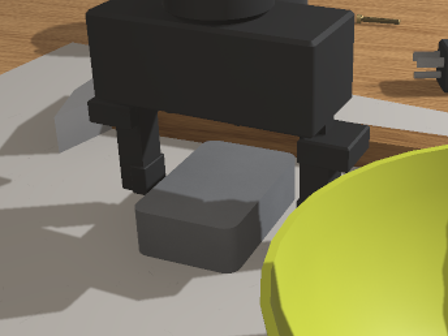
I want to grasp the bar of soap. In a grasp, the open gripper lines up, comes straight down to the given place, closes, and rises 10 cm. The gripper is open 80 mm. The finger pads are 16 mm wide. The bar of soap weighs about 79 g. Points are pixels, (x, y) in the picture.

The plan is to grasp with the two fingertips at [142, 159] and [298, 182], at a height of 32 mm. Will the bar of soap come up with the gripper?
No.
